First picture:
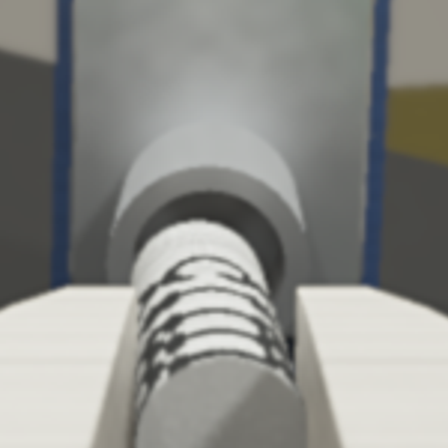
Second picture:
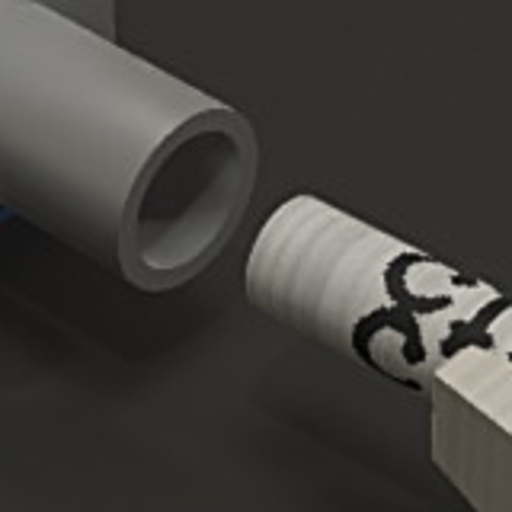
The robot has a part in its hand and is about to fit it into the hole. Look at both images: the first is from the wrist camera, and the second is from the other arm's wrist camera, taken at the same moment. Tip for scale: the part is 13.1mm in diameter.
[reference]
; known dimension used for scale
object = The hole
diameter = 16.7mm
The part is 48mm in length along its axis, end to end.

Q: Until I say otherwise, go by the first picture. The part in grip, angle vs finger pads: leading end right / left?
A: left
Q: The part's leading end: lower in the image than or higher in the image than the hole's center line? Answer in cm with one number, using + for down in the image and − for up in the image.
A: -0.15
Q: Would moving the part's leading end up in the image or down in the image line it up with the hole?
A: down
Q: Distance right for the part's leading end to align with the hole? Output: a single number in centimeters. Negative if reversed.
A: 0.11
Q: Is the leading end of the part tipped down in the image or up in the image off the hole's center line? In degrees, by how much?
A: 0.0 degrees
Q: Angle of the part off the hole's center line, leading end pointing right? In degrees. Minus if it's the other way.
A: -3.1
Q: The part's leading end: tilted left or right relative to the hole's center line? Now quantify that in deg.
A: 3.1 degrees left
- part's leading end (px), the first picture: [196, 286]
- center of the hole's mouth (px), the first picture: [208, 266]
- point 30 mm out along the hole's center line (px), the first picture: [206, 341]
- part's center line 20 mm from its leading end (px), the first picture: [206, 341]
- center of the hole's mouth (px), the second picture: [189, 200]
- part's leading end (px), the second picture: [285, 253]
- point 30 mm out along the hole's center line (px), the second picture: [397, 319]
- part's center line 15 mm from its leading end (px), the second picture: [397, 310]
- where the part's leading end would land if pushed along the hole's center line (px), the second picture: [182, 193]
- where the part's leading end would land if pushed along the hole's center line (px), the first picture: [198, 252]
